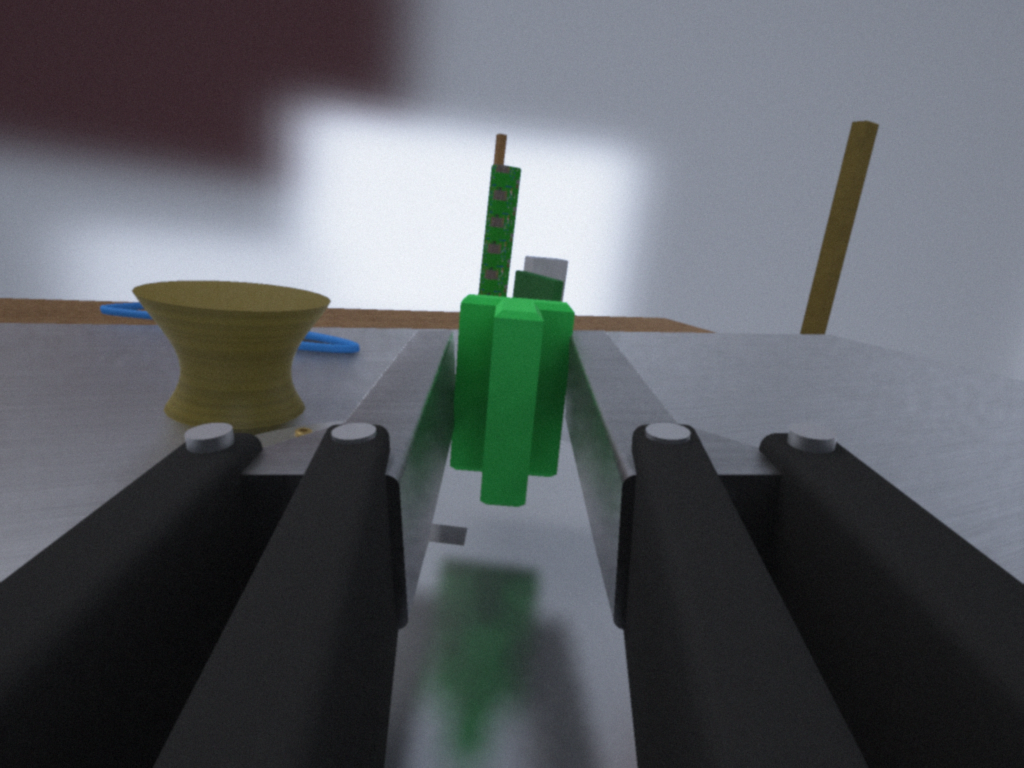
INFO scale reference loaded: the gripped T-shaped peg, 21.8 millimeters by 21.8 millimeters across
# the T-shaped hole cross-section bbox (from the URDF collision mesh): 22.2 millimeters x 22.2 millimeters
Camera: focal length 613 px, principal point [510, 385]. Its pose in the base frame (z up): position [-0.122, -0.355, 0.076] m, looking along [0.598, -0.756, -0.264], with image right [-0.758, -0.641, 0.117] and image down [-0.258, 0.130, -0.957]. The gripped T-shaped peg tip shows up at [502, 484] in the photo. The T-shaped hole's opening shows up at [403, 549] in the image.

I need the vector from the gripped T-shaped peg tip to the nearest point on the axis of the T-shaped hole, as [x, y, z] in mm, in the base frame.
[8.2, 17.2, 0.0]
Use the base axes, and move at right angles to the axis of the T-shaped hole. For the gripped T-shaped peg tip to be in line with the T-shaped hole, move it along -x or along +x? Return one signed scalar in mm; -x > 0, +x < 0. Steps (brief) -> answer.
Move right ≈ -17.7 mm, along [-0.74, -0.68, 0.00]
Move to the far side ≈ -7.1 mm, along [0.68, -0.74, 0.00]
x: -17.7 × -0.74 + -7.1 × 0.68 = 8.3 mm
Answer: -8.3
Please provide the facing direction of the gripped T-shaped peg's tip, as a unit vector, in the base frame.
[-0.03, -0.01, -1.00]
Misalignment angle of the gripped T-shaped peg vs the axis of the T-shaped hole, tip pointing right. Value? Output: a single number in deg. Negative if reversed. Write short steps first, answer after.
Tip at [502, 484]
30 mm back along its center line: [516, 334]
If it were straight, that would be at [521, 335]
The difference has a component of 5.1 px left
At about 5.4 px/mm, that's 5.1 / 5.4 = 0.9 mm
Its upper end leans asin(0.9 / 30) = 2° that way, so its tip points right
Answer: +2
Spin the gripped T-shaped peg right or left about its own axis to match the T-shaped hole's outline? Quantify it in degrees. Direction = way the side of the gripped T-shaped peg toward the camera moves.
2° left
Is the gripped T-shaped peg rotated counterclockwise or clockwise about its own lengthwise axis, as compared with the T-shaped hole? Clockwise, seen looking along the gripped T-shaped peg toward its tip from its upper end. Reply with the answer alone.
counterclockwise
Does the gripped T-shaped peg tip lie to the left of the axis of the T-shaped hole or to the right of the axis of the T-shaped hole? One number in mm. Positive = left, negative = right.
-17.7
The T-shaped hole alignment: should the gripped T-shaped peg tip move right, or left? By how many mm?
17.7 mm left
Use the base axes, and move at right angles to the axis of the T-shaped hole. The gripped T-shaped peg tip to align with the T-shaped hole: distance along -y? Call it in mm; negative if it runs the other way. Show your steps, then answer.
Move right ≈ -17.7 mm, along [-0.74, -0.68, 0.00]
Move to the far side ≈ -7.1 mm, along [0.68, -0.74, 0.00]
y: -17.7 × -0.68 + -7.1 × -0.74 = 17.3 mm
Answer: -17.3
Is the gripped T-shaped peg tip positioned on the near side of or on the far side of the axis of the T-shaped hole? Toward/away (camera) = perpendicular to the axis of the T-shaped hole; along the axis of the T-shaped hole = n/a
far side
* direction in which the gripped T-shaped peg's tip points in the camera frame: [-0.09, 0.96, 0.25]
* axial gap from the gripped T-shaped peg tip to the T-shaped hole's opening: 12.0 mm
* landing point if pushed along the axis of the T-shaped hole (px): [496, 538]
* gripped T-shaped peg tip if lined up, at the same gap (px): [408, 491]
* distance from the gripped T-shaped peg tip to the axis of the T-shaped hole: 19.1 mm
